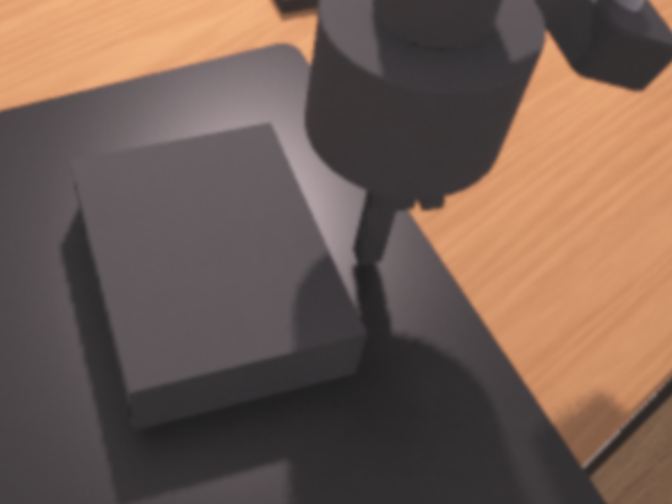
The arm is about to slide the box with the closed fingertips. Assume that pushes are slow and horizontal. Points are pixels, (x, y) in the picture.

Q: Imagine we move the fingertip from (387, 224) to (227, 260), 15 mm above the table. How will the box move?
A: It slides along with almost no turn.
